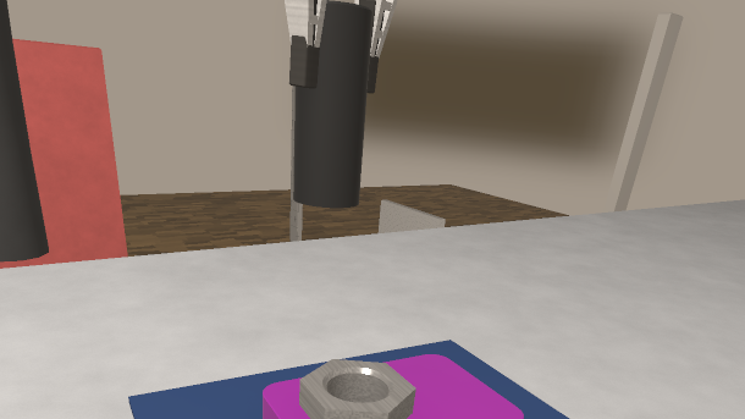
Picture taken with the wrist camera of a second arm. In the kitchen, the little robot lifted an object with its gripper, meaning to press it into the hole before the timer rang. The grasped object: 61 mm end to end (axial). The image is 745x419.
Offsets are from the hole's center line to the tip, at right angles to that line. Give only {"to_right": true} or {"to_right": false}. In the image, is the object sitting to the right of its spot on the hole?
{"to_right": false}

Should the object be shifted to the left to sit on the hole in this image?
No

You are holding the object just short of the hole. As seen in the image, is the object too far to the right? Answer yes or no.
No
